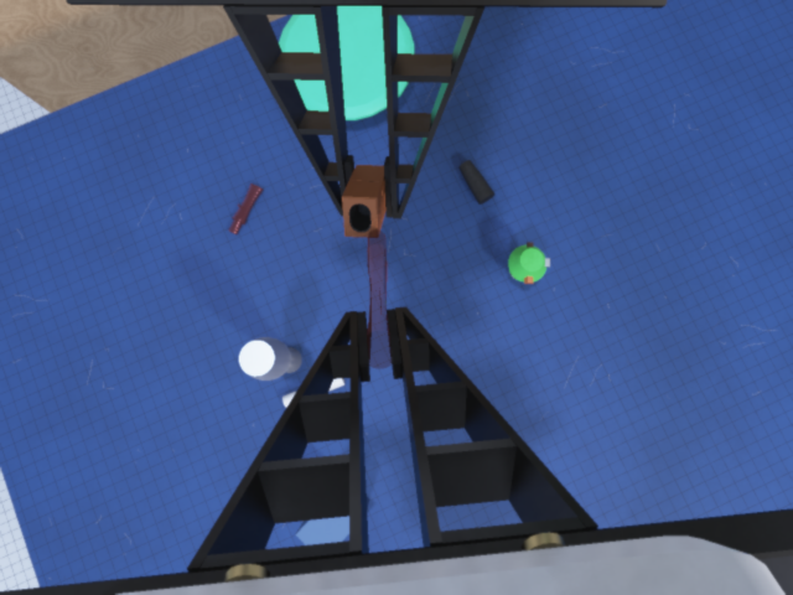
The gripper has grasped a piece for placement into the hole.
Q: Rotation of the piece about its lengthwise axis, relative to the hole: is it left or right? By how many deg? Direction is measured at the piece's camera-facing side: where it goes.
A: 2 degrees left
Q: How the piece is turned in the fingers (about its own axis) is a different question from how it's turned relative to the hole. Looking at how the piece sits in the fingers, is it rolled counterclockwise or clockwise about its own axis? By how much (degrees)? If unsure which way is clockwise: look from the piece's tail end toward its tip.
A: 0 degrees
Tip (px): (376, 240)
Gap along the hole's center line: 0.06 cm
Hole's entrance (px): (360, 218)
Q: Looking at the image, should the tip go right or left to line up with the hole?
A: Left
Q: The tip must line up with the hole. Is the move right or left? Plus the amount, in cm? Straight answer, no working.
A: 0.62 cm left
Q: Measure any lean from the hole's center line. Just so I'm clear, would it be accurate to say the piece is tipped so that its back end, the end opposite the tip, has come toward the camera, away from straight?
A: No
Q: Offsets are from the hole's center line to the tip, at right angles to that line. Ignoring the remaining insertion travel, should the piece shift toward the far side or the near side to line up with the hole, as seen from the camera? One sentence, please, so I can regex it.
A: It should shift toward the near side.
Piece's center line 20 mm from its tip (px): (377, 285)
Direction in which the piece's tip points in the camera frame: [-0.04, -0.64, 0.77]
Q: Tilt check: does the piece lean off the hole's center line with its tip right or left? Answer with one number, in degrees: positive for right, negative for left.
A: -9
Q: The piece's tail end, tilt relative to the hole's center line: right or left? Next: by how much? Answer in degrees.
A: 9 degrees right
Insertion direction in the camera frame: [0.10, -0.57, 0.81]
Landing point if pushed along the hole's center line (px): (377, 239)
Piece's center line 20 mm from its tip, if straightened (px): (366, 280)
